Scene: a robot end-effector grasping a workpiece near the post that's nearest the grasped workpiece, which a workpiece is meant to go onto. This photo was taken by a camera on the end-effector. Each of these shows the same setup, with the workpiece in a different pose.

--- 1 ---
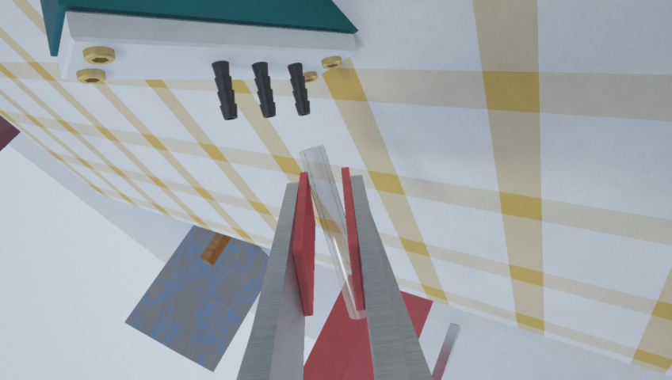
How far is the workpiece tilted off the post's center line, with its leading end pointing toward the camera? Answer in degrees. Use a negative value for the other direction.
9
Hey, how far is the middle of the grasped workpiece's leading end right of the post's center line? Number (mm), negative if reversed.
0.1
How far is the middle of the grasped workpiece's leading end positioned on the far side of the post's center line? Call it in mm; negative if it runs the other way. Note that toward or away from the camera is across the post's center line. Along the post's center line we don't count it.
2.0
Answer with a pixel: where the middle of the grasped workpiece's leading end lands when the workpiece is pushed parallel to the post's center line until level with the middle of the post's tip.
[304, 115]

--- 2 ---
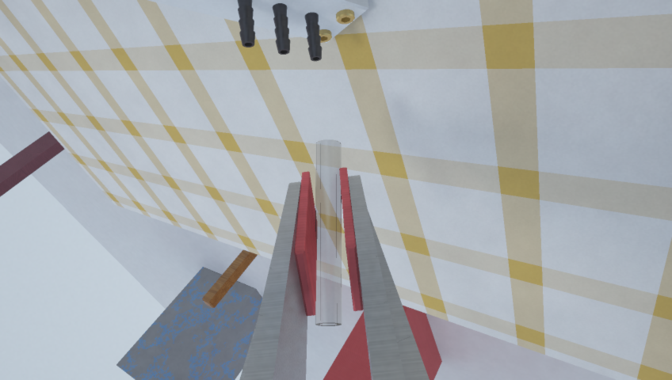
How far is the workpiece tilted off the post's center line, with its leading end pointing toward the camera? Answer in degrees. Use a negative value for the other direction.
-1
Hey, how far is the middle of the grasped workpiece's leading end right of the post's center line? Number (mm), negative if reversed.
1.1
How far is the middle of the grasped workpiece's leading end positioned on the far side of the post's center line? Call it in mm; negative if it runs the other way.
0.5
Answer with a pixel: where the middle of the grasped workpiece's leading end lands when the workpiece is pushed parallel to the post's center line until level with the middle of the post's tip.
[319, 59]

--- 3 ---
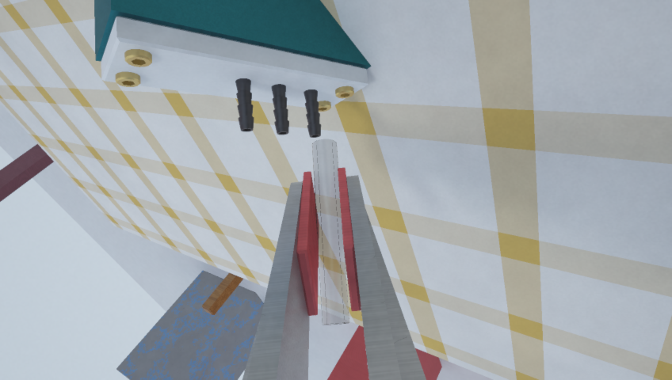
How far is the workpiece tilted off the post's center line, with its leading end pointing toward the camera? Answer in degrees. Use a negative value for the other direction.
-5
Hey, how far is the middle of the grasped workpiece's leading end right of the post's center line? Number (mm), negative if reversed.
2.6
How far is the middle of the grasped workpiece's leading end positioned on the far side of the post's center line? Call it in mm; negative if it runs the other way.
-1.3
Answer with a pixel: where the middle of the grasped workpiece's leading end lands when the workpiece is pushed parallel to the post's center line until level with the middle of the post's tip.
[323, 134]
